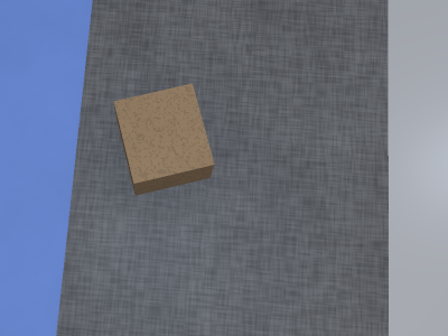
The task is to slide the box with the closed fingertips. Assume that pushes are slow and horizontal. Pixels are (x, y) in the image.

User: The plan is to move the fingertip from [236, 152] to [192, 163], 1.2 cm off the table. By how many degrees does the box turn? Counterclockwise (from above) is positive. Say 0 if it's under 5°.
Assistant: -21

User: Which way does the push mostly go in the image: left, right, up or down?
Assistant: left
